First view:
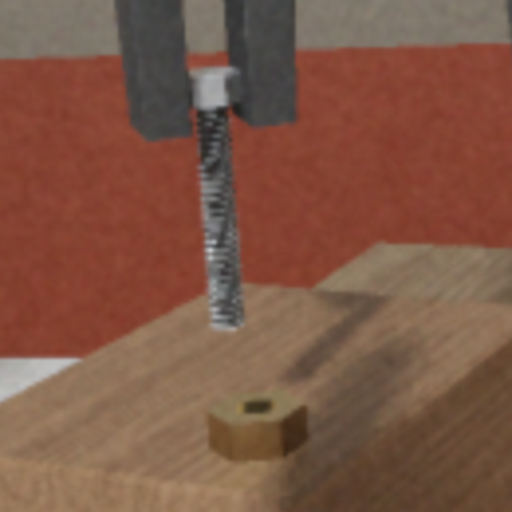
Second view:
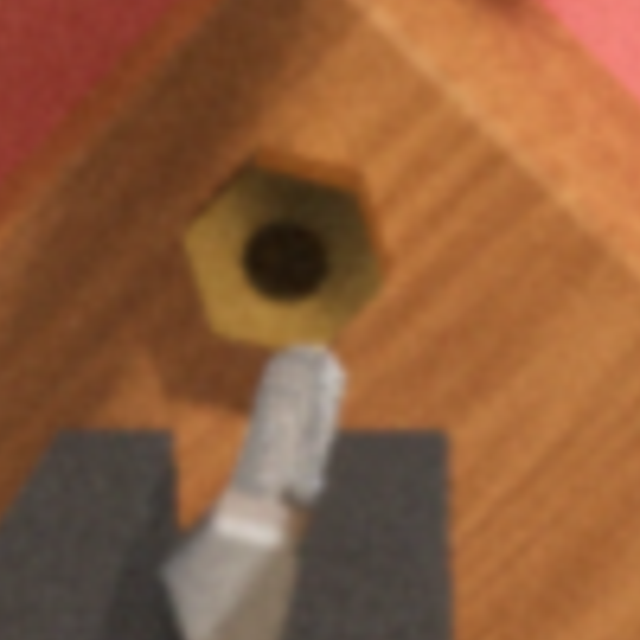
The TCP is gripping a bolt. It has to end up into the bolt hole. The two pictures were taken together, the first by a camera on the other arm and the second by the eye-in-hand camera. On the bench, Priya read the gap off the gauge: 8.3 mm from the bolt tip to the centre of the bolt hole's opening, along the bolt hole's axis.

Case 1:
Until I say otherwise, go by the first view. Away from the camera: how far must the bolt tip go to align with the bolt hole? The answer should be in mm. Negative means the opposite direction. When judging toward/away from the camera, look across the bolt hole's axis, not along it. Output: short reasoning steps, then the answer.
The first view: tip at (228, 325), bolt hole at (256, 406)
The second view: tip at (305, 380), bolt hole at (284, 262)
Let g be the gap along the axis, d the offset away from the first view's camera, and s the offset to the right in the first view
s ≈ -2.4 mm
In the first view it looks 8.9 mm out along the axis: 0.94 g + 0.33 d = 8.9
In the second view it looks 5.2 mm out along the axis: 0.3 g + 0.94 d + 0.15 s = 5.2
Solving: g = 8.3 mm, d = 3.3 mm
Final answer: -3.3
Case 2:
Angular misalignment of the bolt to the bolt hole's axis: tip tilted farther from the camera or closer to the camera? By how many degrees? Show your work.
Tip at (228, 325)
20 mm back along its center line: (214, 146)
If it were straight, that would be at (214, 146)
The difference has a component of 0.0 px closer to the camera
At about 1.84 px/mm, that's 0.0 / 1.84 = 0.0 mm
Its tail end leans asin(0.0 / 20) = 0° that way
Final answer: 0°
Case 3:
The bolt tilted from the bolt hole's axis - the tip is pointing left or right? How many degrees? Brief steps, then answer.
Tip at (228, 325)
20 mm back along its center line: (214, 146)
If it were straight, that would be at (214, 146)
The difference has a component of 0.0 px right
At about 9.13 px/mm, that's 0.0 / 9.13 = 0.0 mm
Its tail end leans asin(0.0 / 20) = 0° that way
Final answer: 0°
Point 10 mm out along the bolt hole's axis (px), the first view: (249, 316)
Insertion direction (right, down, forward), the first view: [0.07, 1.00, 0.05]
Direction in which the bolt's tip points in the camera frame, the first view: [0.07, 1.00, 0.05]
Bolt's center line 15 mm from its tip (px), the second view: (275, 485)
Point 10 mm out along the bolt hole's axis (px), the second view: (264, 319)
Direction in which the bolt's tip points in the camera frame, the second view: [0.00, -0.35, 0.94]
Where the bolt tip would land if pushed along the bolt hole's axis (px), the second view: (319, 330)
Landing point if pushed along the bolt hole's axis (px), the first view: (233, 399)
